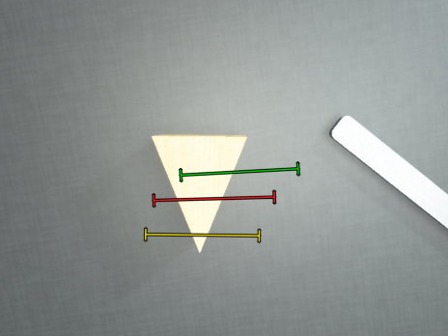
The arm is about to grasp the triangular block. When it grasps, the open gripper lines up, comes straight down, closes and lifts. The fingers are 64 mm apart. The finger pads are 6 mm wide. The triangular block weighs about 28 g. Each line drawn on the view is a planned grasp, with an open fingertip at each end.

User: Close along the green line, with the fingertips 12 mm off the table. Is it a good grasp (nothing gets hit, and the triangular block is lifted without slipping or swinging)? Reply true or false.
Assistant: false
